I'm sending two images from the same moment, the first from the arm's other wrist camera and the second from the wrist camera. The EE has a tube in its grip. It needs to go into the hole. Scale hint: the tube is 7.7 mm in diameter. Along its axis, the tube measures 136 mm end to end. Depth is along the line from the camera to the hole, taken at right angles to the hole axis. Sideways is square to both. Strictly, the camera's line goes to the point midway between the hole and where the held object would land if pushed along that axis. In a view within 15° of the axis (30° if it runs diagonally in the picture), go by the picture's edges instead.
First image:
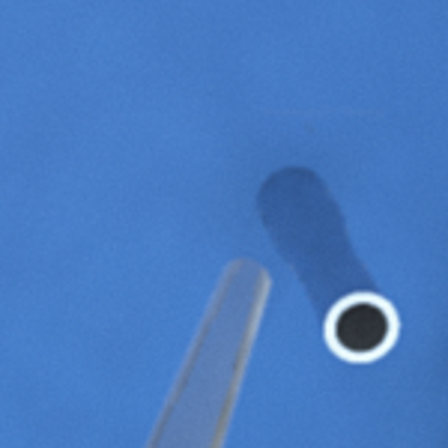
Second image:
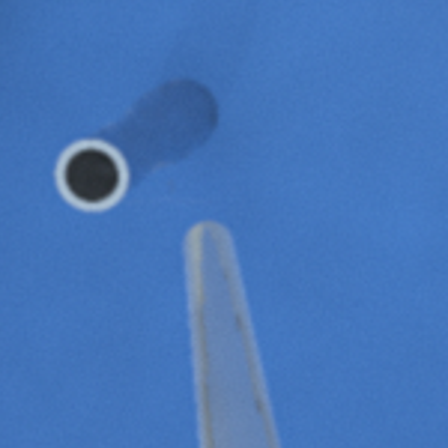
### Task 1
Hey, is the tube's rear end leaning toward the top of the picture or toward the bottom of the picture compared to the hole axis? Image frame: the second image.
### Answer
Down

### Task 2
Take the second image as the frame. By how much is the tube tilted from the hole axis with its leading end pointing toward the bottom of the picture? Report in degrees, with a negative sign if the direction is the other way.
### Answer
-2

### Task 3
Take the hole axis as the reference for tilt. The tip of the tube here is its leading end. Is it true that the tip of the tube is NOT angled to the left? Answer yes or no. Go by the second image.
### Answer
no

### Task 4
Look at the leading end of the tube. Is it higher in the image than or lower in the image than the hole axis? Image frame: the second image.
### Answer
Lower

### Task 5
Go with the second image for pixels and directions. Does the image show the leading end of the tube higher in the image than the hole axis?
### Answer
No

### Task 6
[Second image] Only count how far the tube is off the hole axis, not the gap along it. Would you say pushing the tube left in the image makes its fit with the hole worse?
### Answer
No

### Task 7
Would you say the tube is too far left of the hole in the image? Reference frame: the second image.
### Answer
No

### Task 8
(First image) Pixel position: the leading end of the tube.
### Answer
[244, 282]

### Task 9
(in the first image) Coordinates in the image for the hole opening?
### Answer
[361, 327]

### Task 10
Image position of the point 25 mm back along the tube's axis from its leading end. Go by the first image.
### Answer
[226, 332]

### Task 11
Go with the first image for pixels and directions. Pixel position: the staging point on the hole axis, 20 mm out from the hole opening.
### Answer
[387, 375]

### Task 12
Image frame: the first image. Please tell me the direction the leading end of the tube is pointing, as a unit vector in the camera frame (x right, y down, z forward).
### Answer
[0.20, -0.26, 0.94]

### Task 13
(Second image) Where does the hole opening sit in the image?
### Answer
[91, 175]

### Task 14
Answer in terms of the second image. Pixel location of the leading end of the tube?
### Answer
[208, 245]

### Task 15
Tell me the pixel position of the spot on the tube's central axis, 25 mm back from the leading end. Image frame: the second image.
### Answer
[215, 292]

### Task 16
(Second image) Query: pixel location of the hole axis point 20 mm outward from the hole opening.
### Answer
[56, 199]

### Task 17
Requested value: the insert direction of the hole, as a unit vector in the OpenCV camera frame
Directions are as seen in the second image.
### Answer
[0.02, -0.13, 0.99]

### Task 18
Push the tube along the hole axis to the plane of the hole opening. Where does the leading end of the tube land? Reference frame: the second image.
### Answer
[214, 236]

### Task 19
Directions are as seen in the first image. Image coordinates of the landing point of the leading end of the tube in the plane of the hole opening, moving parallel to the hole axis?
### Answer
[240, 269]

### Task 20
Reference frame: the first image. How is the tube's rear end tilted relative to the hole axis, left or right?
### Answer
Left
